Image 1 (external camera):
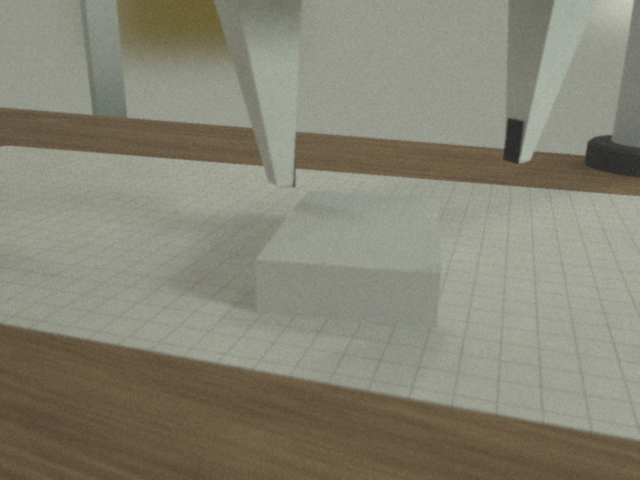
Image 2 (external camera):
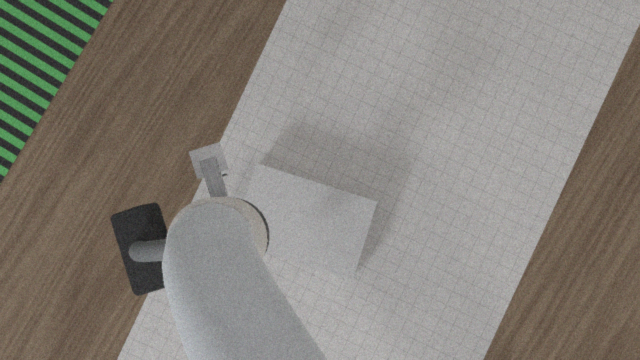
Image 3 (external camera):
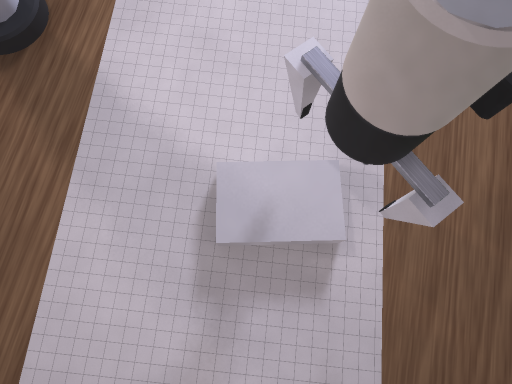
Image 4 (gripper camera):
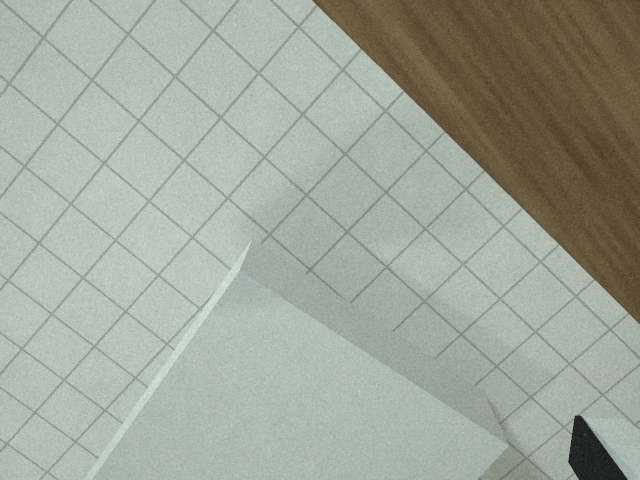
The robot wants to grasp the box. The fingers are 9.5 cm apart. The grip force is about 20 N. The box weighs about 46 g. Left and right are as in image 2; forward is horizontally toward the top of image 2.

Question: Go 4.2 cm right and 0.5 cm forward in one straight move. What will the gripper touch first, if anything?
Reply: Nothing
